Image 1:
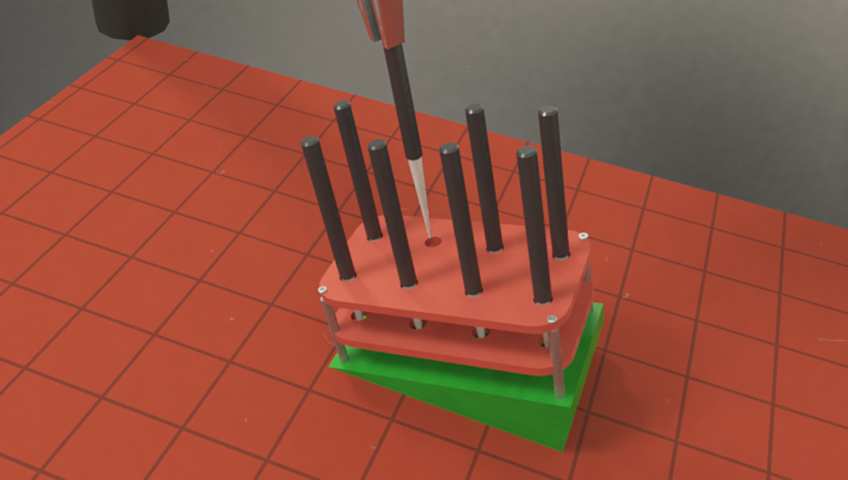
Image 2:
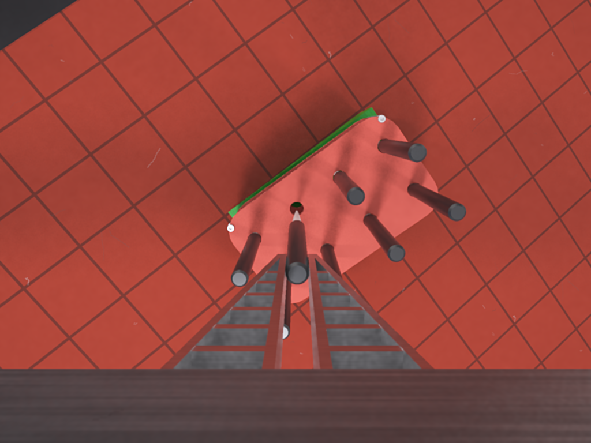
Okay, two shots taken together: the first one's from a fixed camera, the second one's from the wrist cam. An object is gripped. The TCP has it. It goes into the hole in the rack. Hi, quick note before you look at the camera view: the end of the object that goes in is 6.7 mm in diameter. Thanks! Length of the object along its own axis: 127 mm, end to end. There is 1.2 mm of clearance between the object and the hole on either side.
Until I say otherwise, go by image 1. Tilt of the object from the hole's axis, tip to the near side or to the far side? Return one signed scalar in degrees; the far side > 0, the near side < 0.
0
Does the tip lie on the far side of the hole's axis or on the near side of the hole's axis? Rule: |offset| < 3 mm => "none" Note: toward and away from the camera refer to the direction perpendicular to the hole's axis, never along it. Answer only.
none
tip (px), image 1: (430, 237)
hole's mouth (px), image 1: (433, 241)
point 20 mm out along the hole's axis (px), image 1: (426, 210)
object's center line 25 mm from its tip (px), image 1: (422, 196)
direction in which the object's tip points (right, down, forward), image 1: [0.17, 0.80, 0.58]
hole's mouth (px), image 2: (296, 208)
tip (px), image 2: (296, 211)
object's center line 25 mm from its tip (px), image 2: (296, 219)
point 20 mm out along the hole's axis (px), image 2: (296, 214)
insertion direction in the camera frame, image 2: [0.00, -0.20, 0.98]
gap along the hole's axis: 3.7 mm
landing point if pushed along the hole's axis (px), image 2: (296, 210)
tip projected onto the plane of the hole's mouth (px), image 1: (431, 242)
